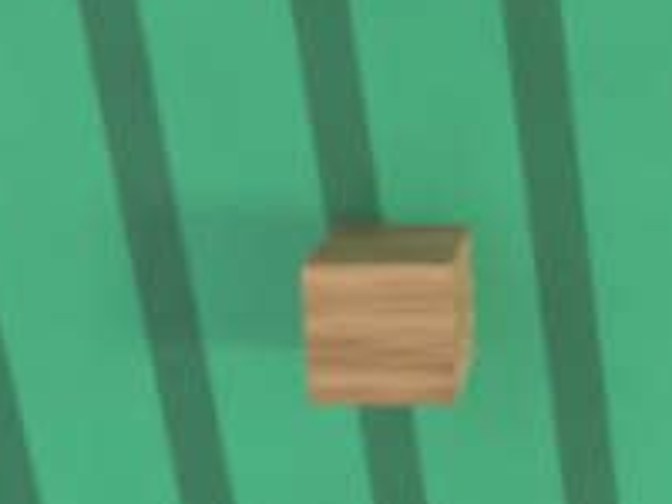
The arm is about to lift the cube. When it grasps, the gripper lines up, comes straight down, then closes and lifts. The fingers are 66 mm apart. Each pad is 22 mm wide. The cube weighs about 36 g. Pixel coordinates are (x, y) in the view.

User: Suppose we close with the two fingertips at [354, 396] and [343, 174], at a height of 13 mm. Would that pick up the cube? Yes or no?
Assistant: Yes
